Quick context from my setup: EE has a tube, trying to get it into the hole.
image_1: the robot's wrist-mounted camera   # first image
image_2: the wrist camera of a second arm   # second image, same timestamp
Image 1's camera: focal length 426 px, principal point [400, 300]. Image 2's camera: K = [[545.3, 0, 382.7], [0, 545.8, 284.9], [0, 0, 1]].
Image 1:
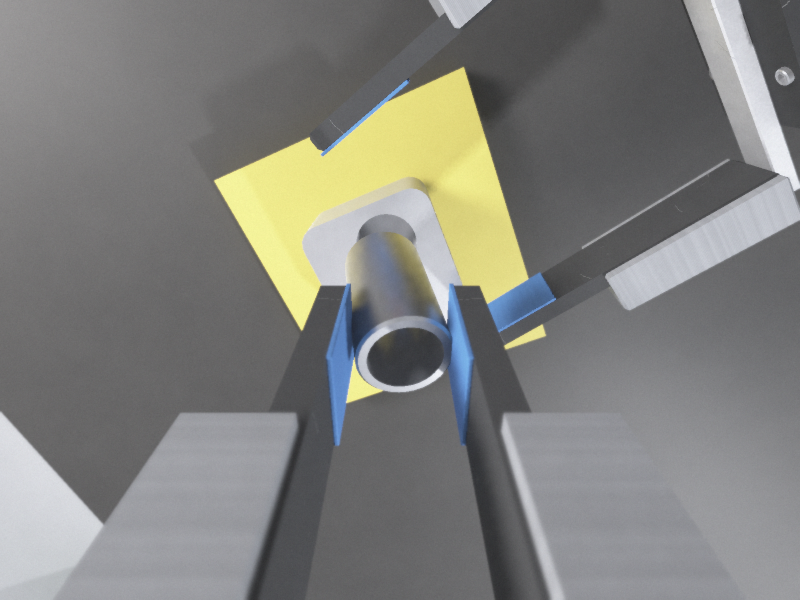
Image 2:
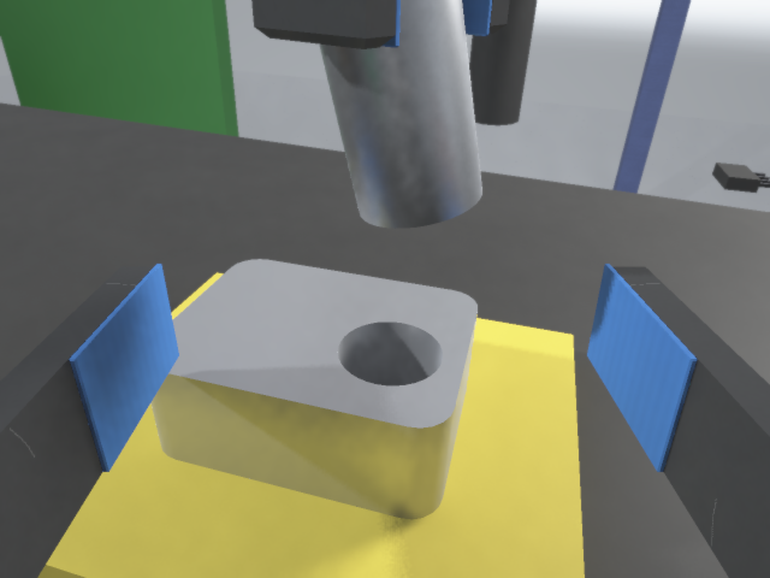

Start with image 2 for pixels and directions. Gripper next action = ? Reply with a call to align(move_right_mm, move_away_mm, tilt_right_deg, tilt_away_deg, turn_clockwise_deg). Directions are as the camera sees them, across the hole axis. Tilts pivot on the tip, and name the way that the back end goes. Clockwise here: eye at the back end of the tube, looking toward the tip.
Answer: align(-4.5, 3.0, 13, 2, 0)
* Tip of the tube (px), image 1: [382, 266]
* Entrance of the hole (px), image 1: [386, 243]
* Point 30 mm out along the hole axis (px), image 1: [384, 269]
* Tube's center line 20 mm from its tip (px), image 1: [391, 299]
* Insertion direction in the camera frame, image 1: [0.00, -0.43, 0.90]
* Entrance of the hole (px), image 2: [390, 351]
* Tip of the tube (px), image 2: [419, 199]
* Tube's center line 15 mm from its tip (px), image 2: [407, 126]
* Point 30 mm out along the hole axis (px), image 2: [395, 239]
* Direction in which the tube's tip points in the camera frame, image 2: [0.19, 0.84, 0.51]
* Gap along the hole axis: 41 mm
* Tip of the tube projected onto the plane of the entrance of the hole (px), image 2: [408, 359]
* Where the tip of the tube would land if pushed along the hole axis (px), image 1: [386, 231]

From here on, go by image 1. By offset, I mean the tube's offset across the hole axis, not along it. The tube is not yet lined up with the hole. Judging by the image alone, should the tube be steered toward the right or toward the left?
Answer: Toward the right

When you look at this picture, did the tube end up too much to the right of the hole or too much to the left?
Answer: left
